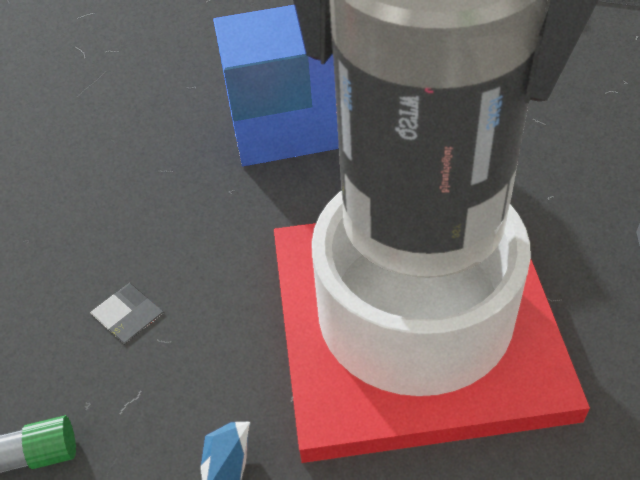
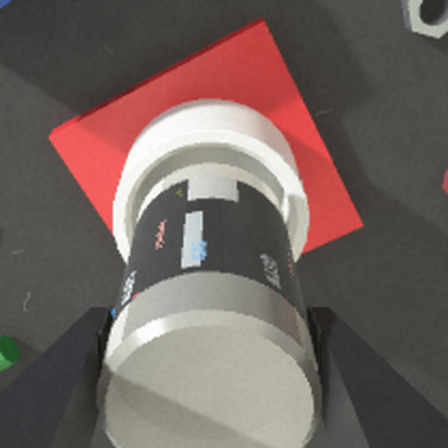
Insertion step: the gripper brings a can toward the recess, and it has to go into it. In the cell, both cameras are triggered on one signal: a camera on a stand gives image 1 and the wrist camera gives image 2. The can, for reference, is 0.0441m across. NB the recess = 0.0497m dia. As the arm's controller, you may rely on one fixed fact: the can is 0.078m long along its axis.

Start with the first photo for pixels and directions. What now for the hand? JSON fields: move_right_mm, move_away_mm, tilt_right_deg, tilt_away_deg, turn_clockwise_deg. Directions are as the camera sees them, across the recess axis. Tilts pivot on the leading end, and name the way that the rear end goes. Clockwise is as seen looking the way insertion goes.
{"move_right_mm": -0.6, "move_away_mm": -1.8, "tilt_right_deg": 0, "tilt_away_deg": 0, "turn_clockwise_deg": 0}
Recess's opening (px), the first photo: x=419, y=241
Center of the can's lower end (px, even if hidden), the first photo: x=423, y=218
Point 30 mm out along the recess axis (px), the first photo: x=424, y=164
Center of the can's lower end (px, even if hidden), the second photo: x=211, y=230
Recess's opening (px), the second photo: x=210, y=224
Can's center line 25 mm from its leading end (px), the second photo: x=210, y=272
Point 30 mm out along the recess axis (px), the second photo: x=211, y=273
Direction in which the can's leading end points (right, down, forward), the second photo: [0.01, -0.43, 0.90]
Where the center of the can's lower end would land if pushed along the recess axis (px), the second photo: x=211, y=218
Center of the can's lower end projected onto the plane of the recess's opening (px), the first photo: x=422, y=236
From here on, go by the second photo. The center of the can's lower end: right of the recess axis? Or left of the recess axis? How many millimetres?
0.2 mm right
